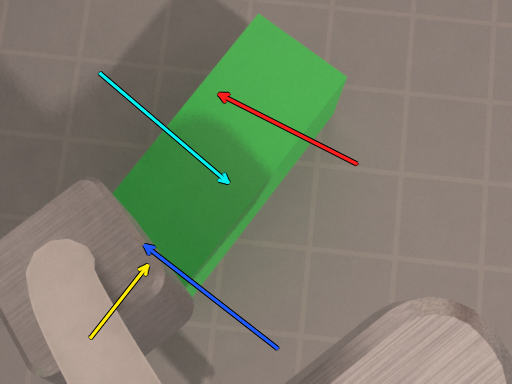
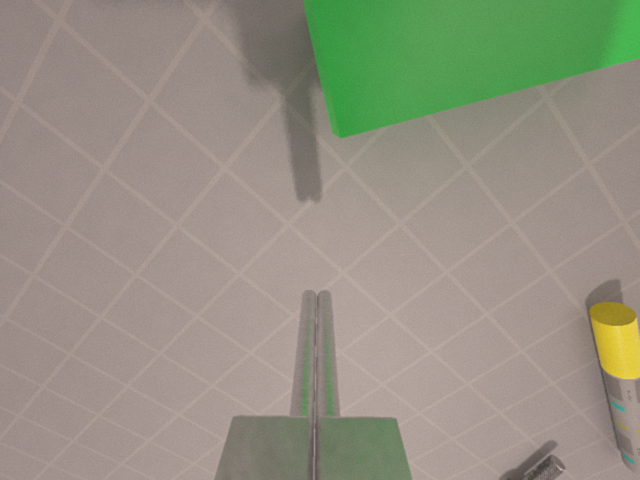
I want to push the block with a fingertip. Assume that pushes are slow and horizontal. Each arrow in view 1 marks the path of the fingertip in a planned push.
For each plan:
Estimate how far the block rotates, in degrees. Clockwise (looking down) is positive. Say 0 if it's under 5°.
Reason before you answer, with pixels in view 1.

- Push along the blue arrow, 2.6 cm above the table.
Center of mass: (218, 169)
Path: (277, 348) to (145, 245)
Looking along the push, its line passes 4.2 cm left of the center of mass.
Pushing on the left turns it clockwise.
Answer: 23
